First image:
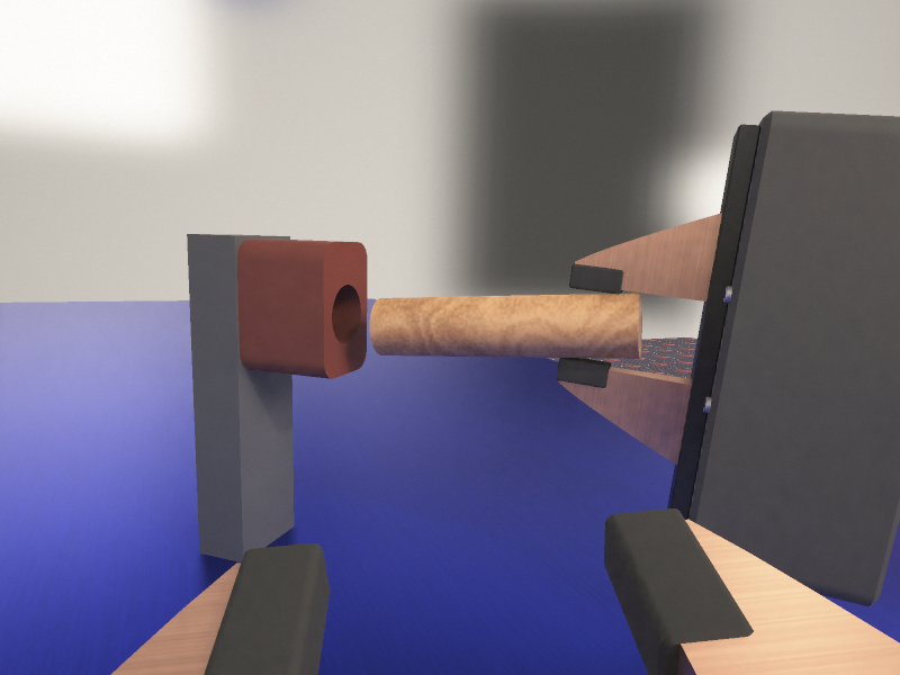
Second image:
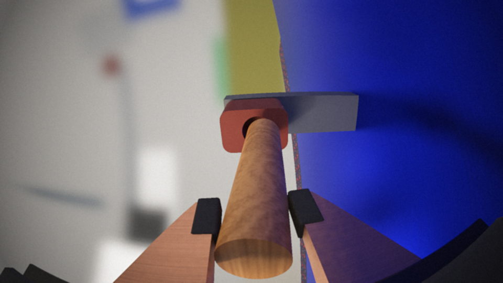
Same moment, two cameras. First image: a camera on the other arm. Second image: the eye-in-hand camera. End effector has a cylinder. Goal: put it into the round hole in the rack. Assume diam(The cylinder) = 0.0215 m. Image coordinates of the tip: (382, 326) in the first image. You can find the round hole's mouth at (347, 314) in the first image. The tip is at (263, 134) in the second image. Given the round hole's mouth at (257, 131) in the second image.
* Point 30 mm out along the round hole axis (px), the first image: (420, 320)
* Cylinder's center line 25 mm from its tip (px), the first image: (445, 326)
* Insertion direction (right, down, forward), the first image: [-0.94, -0.09, 0.32]
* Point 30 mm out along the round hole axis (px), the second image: (258, 149)
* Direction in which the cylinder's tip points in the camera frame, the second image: [0.08, -0.40, 0.91]
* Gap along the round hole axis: 13.4 mm
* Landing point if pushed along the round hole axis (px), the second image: (262, 127)
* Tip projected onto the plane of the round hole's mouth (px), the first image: (350, 324)
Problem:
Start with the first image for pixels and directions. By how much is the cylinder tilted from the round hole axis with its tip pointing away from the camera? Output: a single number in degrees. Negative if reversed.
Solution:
0
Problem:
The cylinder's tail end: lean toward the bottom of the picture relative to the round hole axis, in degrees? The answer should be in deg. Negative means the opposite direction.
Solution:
-4
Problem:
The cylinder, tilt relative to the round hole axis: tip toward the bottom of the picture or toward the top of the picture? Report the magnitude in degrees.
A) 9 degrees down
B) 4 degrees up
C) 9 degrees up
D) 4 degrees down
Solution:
D
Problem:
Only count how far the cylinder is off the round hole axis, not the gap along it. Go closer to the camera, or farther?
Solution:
Closer.
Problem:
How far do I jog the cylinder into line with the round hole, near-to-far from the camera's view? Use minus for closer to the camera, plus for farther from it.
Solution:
-3.2 mm
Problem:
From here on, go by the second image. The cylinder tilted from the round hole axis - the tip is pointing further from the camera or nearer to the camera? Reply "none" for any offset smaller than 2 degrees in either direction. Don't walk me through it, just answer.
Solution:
none
